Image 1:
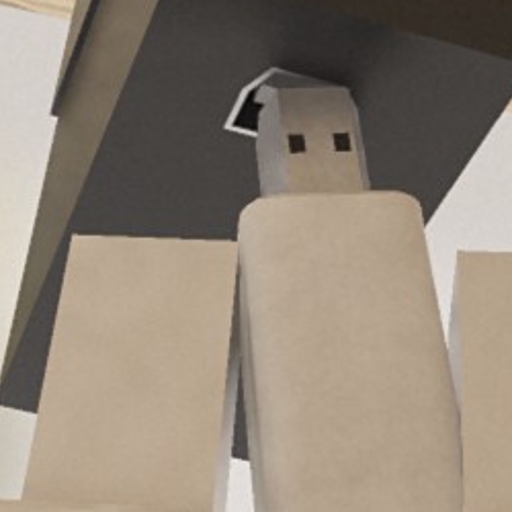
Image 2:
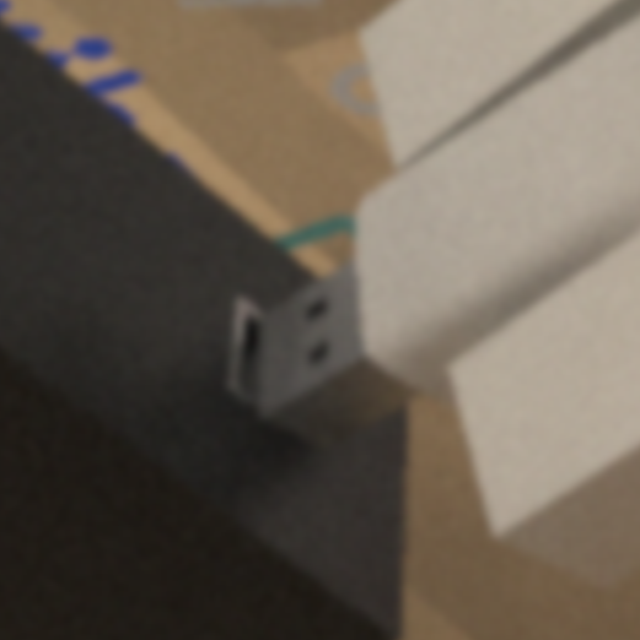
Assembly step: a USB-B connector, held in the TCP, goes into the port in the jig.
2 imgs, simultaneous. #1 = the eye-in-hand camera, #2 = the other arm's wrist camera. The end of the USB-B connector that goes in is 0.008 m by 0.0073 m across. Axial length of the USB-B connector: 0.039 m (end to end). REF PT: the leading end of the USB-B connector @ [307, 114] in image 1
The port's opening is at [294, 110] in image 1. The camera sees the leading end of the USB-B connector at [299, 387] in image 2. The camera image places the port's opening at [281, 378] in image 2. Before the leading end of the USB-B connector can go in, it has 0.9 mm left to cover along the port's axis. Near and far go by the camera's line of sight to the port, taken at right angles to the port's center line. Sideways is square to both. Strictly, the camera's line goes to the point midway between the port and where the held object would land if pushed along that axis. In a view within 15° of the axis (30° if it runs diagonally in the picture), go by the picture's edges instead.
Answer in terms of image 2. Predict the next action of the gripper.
Swing the USB-B connector's tail end 5.1° up in the image and 8.2° away from the camera, pivoting on its tip. Turn it 14.2° clockwise, as seen from its tail end. Shift the USB-B connector 1.2 mm up in the image. Then guide it straight in.
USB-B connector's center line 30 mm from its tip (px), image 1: [354, 460]
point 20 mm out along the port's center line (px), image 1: [277, 318]
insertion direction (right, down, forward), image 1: [0.05, -0.68, 0.73]
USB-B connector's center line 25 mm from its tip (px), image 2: [578, 220]
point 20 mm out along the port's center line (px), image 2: [497, 211]
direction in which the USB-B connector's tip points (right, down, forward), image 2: [-0.68, 0.40, 0.62]
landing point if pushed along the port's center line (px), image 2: [290, 394]
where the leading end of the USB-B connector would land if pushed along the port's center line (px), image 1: [308, 106]

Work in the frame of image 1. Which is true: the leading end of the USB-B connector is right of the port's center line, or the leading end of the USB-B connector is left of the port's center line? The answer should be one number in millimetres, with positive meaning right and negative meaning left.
1.1

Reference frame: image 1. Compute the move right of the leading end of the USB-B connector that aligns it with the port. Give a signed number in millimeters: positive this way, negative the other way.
-1.1

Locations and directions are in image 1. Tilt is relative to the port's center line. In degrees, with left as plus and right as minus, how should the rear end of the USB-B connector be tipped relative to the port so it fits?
+9.4°

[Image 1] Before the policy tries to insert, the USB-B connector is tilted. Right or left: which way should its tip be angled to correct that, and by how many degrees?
Right, 9.4 degrees
